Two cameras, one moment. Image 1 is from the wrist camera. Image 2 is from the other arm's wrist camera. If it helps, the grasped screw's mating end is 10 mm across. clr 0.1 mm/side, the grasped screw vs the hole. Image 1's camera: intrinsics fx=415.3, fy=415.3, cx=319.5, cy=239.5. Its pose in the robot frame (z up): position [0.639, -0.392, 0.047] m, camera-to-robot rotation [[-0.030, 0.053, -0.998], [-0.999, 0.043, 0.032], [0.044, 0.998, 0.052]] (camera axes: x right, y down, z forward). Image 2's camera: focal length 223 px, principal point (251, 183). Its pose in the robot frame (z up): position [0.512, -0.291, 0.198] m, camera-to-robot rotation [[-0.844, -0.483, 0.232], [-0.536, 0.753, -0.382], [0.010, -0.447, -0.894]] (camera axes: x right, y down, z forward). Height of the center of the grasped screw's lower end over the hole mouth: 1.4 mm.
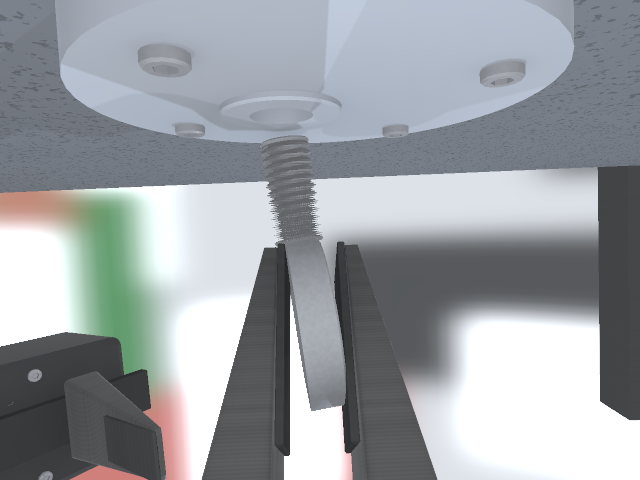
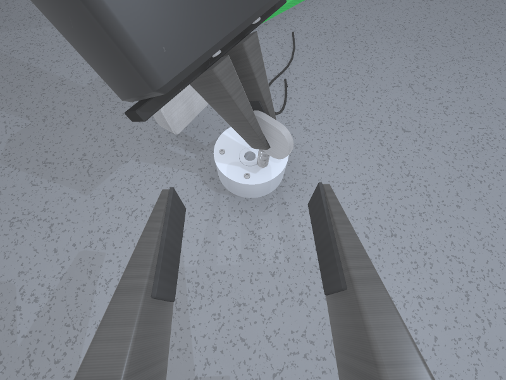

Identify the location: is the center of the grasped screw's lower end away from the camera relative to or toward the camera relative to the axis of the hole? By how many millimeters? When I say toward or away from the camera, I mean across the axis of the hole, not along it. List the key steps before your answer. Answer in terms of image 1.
Image 1: tip at (284, 141), hole at (281, 116)
Image 2: tip at (262, 163), hole at (249, 156)
Let g be the gap along the axis, d the offset away from image 1's camera, and s the offset to the right in image 1
s ≈ 0.3 mm
In image 1 it looks 4.7 mm out along the axis: 0.97 g + 0.24 d = 4.7
In image 2 it looks 11.0 mm across the axis (right is positive): 0.78 d + 0.62 s = 11.0
Solving: g = 1.4 mm, d = 13.9 mm
Answer: away, 13.9 mm
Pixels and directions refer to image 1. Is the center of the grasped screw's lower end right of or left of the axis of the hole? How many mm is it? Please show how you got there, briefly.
Tip at (284, 141), hole at (281, 116)
Gap along the axis ≈ 1.4 mm
Pushed straight in, it lands at (283, 134)
Its miss has a component of 1.4 px right
Scale that way ≈ 5.6 px/mm
Offset = 1.4 / 5.6 = 0.2 mm
Answer: right, 0.2 mm
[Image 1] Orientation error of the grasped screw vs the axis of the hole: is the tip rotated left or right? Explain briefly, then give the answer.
Tip at (284, 141)
30 mm back along its center line: (306, 291)
If it were straight, that would be at (291, 293)
The difference has a component of 15.4 px right
At about 5.03 px/mm, that's 15.4 / 5.03 = 3.1 mm
Its rear end leans asin(3.1 / 30) = 6° that way, so its tip points left
Answer: left
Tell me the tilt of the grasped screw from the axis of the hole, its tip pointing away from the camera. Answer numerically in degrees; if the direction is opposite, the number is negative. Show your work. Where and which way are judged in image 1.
If it were straight, the grasped screw would be seen about 79° from end-on
It's seen about 78° from end-on
Its rear end leans 79 - 78 = 1° toward the camera, so its tip points away from the camera
Answer: 1
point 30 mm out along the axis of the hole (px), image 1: (290, 299)
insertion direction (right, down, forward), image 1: [-0.04, -1.00, -0.05]
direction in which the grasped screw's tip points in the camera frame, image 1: [-0.15, -0.99, -0.04]
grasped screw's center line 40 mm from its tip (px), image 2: (268, 129)
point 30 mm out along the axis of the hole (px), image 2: (250, 134)
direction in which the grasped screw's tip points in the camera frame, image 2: [-0.06, 0.53, 0.85]
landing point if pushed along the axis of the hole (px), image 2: (262, 164)
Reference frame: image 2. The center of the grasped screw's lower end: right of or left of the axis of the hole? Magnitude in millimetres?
right, 11.5 mm
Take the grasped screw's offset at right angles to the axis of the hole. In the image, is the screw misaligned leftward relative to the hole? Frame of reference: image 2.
No
